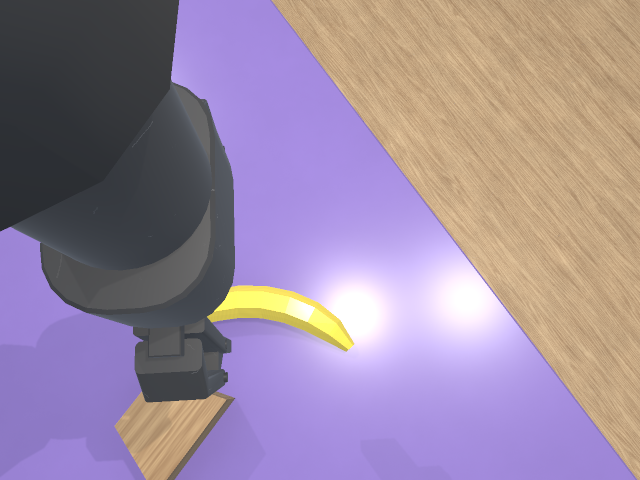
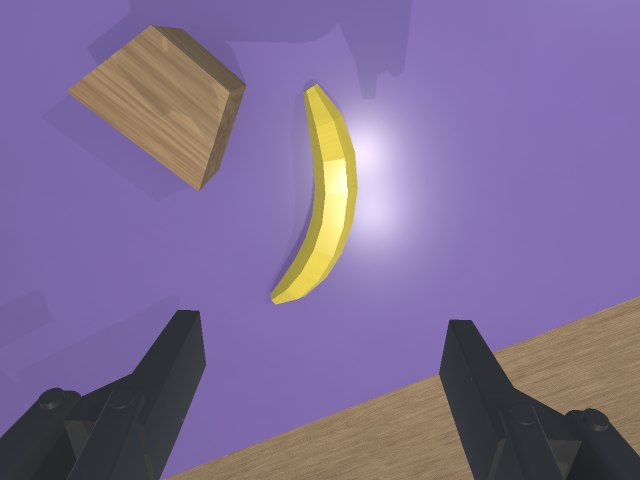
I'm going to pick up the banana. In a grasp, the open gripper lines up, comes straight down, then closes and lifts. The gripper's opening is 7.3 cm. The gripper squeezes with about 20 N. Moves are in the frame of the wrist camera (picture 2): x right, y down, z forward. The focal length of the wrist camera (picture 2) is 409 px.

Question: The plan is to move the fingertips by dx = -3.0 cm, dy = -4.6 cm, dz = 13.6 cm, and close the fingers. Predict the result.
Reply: A finger hits the banana on the way in.

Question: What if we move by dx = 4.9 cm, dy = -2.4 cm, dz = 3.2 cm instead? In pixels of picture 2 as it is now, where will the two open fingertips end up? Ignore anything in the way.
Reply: (354, 257) and (547, 263)

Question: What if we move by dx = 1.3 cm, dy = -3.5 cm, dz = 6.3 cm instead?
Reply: (270, 230) and (430, 235)

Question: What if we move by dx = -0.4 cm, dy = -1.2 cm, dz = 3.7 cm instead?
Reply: (219, 286) and (405, 292)

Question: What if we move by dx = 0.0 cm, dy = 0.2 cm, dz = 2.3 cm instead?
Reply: (221, 328) and (424, 336)
